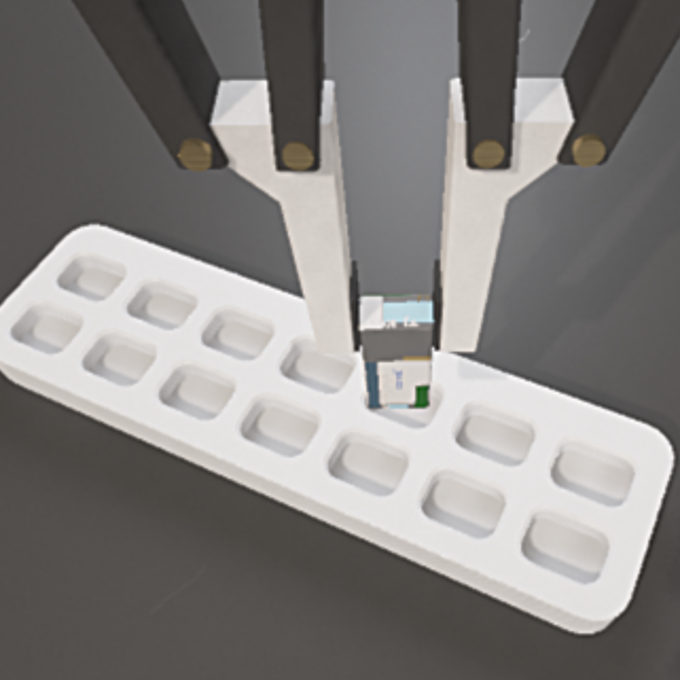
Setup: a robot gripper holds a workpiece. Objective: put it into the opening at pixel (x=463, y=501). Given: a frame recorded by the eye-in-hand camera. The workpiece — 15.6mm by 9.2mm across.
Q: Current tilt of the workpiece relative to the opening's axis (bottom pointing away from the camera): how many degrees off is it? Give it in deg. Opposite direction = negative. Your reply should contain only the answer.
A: -0.1
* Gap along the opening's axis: 39.1 mm
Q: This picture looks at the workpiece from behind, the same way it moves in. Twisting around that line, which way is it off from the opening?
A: Counterclockwise.
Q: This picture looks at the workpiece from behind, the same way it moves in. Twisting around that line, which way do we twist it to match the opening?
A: Clockwise.
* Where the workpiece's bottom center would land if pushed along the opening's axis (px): (404, 461)
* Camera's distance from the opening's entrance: 19.7 cm
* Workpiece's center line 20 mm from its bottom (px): (397, 346)
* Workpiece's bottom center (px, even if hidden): (398, 393)
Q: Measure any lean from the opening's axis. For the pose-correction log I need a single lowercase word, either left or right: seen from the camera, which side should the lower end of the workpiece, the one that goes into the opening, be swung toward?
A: right
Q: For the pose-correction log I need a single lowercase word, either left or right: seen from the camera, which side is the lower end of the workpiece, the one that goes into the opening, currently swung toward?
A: left
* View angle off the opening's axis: 22.5°
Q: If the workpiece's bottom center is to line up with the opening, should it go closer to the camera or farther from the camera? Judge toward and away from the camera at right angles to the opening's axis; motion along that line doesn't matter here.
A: Closer
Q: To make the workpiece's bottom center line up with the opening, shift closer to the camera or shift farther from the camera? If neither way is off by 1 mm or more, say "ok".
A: Closer
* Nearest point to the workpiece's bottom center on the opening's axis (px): (469, 439)
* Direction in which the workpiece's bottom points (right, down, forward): [0.00, 0.48, 0.88]
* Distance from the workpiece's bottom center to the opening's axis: 21.5 mm
